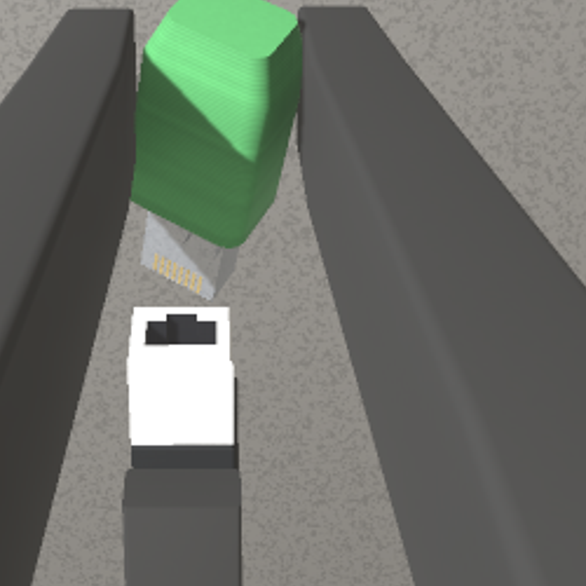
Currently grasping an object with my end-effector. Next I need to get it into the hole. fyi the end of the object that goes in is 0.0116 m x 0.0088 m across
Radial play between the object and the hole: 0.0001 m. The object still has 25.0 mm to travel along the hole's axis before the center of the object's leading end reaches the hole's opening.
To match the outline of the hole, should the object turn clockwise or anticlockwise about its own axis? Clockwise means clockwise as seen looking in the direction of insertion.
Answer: anticlockwise

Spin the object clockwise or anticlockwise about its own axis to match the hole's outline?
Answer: anticlockwise
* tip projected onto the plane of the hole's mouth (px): (190, 414)
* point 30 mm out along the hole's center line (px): (177, 170)
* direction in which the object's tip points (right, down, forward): [-0.12, 0.77, 0.62]
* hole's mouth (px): (181, 332)
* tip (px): (187, 268)
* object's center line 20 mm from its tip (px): (205, 169)

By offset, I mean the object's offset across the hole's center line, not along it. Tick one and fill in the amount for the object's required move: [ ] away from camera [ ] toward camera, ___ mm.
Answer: Away from camera, 21.1 mm

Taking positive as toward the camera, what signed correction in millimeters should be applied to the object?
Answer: -21.1 mm
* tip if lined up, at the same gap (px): (178, 198)

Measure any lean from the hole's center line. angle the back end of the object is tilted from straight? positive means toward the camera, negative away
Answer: +19°
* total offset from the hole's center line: 21.1 mm
